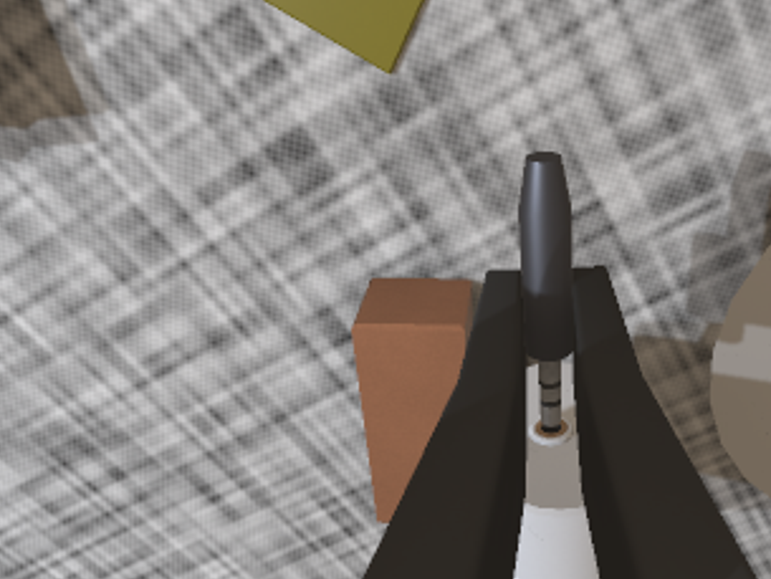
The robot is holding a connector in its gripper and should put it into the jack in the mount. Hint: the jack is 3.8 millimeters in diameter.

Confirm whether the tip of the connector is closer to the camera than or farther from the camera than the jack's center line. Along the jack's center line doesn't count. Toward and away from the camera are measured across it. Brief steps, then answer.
Tip at (551, 422), jack at (551, 427)
Gap along the axis ≈ 9.1 mm
Pushed straight in, it lands at (552, 465)
Its miss has a component of 38.1 px closer to the camera
Scale that way ≈ 3.46 px/mm
Offset = 38.1 / 3.46 = 11.0 mm
So: Closer
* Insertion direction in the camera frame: [0.03, 0.82, 0.58]
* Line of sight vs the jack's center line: 54°
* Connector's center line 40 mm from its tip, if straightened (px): (543, 183)
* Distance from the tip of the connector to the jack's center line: 11.0 mm
